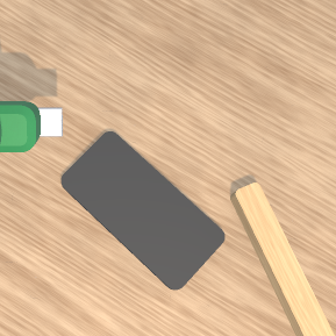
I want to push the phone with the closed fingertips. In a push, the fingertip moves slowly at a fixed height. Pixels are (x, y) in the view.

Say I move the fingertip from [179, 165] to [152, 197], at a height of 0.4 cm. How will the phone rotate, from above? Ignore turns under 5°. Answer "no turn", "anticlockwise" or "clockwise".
no turn
